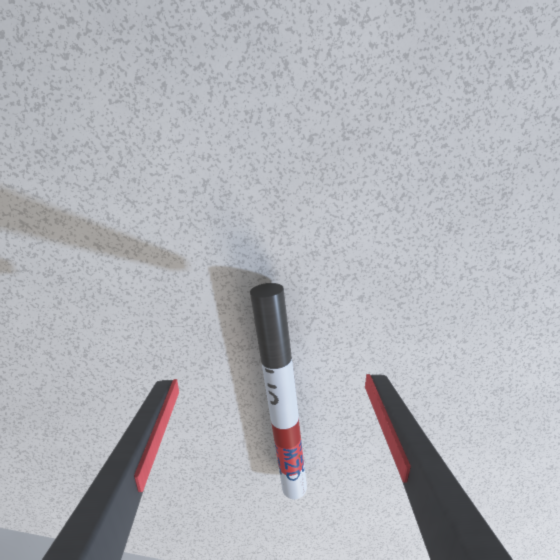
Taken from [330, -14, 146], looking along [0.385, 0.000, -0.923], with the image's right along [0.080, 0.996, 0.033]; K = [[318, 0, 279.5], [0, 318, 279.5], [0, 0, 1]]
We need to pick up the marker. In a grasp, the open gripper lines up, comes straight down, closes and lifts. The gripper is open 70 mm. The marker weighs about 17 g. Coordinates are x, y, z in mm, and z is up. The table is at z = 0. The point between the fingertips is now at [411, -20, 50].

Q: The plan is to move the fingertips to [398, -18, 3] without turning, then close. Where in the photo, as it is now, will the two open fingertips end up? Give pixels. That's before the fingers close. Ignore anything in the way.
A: [200, 298] and [341, 295]

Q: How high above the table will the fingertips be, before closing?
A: 3 mm

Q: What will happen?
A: It's held firmly, and lifts cleanly.

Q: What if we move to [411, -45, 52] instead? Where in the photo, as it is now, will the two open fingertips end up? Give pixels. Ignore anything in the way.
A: [108, 394] and [299, 389]

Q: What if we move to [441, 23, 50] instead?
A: [298, 433] and [467, 428]
